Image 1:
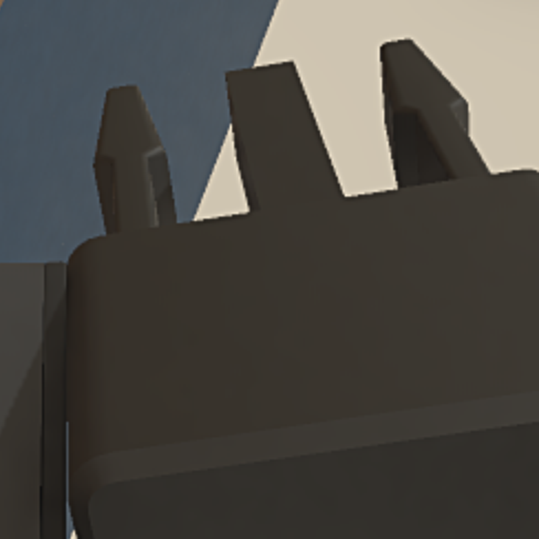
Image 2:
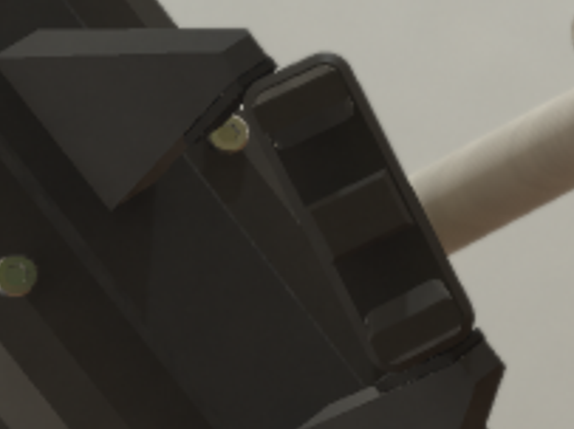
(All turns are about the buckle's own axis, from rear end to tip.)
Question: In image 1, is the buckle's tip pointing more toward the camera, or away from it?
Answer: away

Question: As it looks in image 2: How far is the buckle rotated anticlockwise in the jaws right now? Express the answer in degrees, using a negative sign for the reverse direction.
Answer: -10
